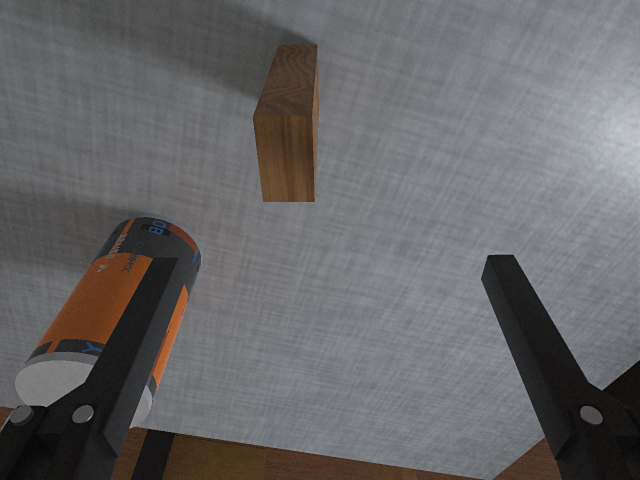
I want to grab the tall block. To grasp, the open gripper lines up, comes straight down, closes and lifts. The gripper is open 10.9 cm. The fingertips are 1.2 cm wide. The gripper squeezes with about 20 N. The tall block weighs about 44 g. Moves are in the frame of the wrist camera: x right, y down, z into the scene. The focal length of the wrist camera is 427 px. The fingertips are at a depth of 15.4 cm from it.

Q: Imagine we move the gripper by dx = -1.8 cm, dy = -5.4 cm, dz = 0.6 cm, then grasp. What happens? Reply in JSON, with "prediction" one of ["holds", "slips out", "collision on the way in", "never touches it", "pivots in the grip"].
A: {"prediction": "holds"}
